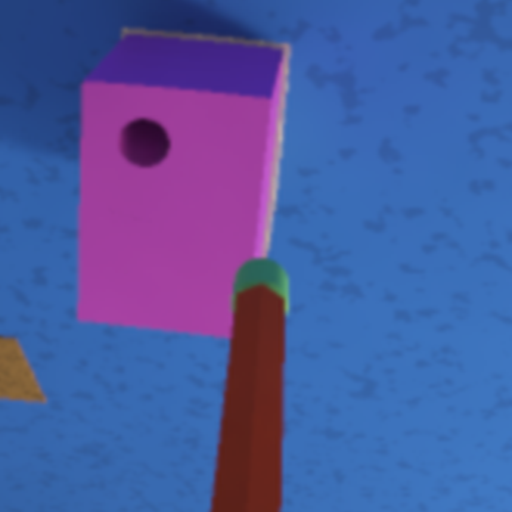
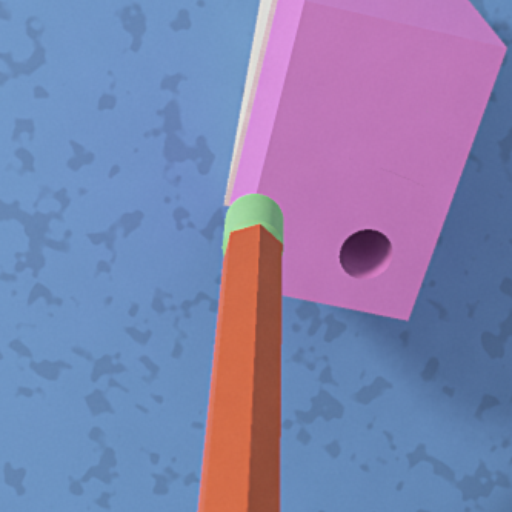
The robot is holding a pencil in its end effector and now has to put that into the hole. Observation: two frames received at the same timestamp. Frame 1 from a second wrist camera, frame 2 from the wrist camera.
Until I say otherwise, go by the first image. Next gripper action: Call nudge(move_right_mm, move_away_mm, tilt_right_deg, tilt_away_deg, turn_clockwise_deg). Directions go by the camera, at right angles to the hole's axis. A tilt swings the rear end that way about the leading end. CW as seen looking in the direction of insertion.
nudge(-26.6, -6.2, -2, 3, 0)
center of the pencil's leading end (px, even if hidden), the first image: (261, 279)
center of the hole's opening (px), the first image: (144, 143)
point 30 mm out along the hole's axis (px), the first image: (110, 201)
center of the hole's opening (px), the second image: (366, 254)
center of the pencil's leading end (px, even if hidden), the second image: (254, 219)
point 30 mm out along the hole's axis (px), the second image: (387, 333)
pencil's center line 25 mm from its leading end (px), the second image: (250, 296)
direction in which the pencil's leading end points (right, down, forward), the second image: [0.07, -0.63, 0.78]
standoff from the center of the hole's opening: 26.3 mm
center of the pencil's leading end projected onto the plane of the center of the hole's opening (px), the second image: (249, 159)
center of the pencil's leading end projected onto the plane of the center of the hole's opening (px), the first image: (272, 219)
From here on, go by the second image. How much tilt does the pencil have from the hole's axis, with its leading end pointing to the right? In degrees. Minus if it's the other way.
3
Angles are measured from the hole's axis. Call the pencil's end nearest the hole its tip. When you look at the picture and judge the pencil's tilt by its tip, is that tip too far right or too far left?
The tip is too far right.
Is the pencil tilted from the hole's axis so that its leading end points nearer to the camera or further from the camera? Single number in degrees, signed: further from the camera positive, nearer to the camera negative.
-1
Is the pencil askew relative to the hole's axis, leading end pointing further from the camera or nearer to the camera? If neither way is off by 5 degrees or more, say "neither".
neither
